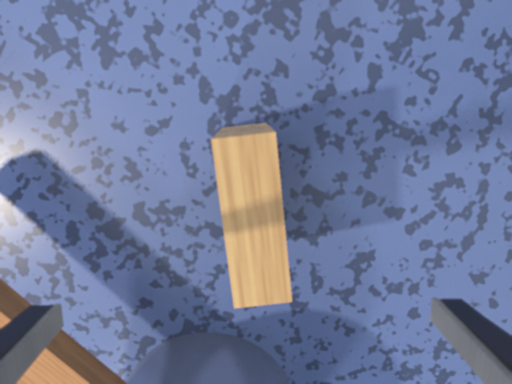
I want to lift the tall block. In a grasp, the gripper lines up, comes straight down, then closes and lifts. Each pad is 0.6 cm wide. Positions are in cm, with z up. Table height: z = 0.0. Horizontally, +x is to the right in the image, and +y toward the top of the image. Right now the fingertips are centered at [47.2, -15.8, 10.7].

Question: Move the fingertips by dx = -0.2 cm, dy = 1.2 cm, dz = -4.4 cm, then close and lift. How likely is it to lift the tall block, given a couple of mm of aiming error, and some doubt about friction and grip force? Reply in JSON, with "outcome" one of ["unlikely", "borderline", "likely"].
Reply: {"outcome": "borderline"}

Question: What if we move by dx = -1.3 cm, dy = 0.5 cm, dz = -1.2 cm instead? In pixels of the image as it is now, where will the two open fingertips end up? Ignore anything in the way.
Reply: [35, 275] and [367, 270]

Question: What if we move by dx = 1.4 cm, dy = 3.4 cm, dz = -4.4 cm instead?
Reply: [152, 156] and [421, 154]

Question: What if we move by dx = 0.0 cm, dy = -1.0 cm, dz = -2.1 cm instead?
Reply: [98, 305] and [396, 301]
